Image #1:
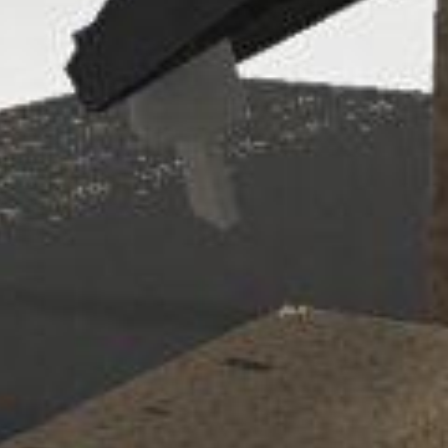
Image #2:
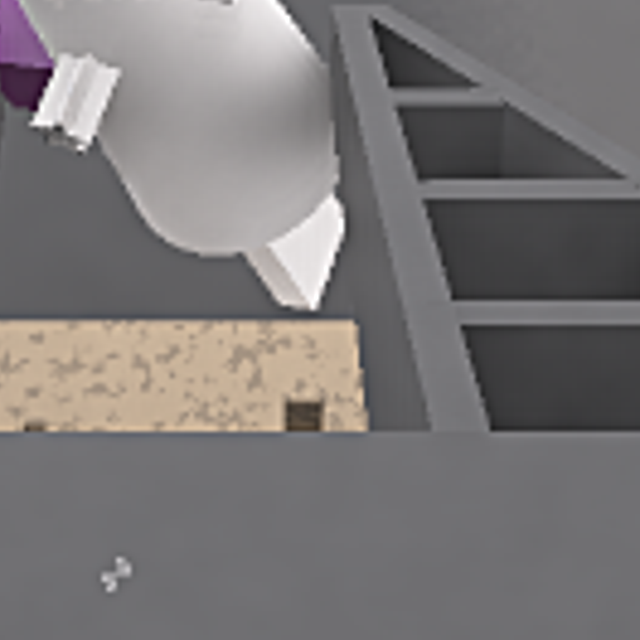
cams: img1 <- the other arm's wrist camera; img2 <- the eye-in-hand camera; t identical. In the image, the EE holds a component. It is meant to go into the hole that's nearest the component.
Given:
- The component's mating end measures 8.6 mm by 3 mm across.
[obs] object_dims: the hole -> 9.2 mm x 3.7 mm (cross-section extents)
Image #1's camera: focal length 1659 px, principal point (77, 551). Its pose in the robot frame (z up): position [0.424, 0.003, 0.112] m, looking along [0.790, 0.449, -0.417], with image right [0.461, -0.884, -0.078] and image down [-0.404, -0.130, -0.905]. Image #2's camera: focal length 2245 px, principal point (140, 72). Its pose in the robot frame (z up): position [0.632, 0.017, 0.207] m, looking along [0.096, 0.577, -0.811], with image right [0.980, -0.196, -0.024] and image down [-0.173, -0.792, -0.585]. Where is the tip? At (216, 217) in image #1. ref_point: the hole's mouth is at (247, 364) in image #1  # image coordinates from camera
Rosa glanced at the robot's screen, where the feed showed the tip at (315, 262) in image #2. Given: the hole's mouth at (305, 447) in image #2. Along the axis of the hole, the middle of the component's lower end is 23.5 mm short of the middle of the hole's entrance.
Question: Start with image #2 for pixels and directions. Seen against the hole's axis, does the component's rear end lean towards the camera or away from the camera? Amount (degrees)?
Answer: towards, 4 degrees
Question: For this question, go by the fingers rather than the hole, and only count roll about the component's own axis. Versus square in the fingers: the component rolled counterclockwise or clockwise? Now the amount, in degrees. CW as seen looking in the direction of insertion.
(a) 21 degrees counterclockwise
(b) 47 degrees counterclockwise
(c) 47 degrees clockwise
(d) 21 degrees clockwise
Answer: d
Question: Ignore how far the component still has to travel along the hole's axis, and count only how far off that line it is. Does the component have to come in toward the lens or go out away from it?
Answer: in
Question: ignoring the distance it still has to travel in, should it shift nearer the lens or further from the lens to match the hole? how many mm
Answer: nearer the lens, 5 mm
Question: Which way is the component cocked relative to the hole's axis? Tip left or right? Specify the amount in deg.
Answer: right, 20 degrees
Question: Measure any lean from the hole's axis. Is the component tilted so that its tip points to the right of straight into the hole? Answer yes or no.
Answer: yes
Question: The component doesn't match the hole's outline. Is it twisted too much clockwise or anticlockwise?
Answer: clockwise
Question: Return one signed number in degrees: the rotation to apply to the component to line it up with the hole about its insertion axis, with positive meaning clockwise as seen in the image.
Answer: -21
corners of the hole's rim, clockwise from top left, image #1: (217, 364), (229, 357), (277, 365), (264, 372)
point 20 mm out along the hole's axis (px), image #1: (242, 242)
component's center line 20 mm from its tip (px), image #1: (187, 103)
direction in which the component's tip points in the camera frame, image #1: [0.27, 0.72, 0.64]
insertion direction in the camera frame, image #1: [0.08, 0.91, 0.42]
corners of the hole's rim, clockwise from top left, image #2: (282, 400), (323, 400), (327, 494), (285, 494)
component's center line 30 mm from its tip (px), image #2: (186, 67)
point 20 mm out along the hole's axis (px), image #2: (313, 336)
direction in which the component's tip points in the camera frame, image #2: [0.36, 0.53, 0.77]
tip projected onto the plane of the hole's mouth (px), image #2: (304, 397)
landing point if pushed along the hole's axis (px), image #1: (222, 360)
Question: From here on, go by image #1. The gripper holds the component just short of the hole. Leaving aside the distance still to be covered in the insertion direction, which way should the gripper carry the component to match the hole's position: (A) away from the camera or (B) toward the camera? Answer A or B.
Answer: B
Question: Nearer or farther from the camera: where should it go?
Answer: nearer
